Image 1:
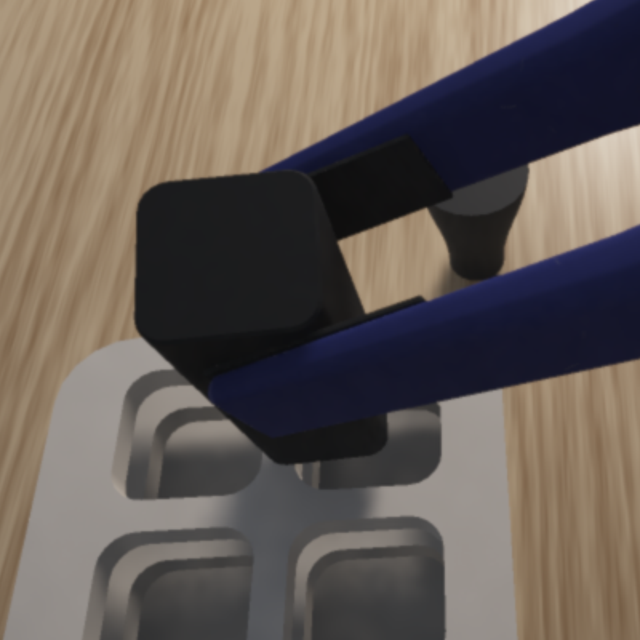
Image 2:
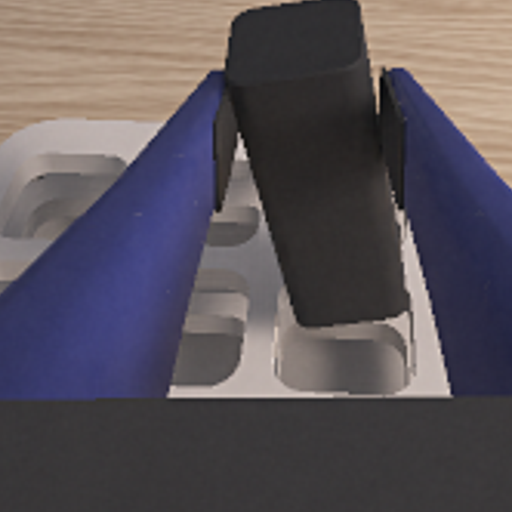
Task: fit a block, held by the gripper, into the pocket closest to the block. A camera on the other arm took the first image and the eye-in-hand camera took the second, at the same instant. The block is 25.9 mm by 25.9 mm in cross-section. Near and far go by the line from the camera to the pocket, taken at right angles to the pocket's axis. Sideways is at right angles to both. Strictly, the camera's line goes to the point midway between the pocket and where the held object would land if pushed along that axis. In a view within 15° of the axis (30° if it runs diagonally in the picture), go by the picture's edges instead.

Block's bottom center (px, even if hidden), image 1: [325, 403]
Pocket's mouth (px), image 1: [369, 420]
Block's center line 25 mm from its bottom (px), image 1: [299, 362]
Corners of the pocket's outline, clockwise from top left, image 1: [300, 362], [439, 355], [442, 483], [292, 491]
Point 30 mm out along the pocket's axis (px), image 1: [347, 350]
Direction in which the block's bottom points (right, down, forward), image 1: [-0.02, 0.33, 0.95]
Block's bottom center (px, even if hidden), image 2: [349, 278]
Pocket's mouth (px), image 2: [344, 329]
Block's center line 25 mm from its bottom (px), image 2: [332, 202]
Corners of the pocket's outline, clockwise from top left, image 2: [281, 270], [410, 275], [417, 397], [268, 390]
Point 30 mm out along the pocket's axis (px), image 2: [347, 241]
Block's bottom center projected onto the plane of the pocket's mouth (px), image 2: [348, 299]
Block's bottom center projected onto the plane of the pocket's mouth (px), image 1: [332, 419]

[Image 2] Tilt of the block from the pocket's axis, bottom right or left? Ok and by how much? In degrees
10° right

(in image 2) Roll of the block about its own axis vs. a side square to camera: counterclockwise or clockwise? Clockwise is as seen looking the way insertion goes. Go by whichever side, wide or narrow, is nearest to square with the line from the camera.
Clockwise

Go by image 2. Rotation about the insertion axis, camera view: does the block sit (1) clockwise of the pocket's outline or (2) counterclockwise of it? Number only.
2

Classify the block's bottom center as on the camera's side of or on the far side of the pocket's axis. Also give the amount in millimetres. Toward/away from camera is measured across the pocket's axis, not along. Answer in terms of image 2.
8.2 mm to the far side
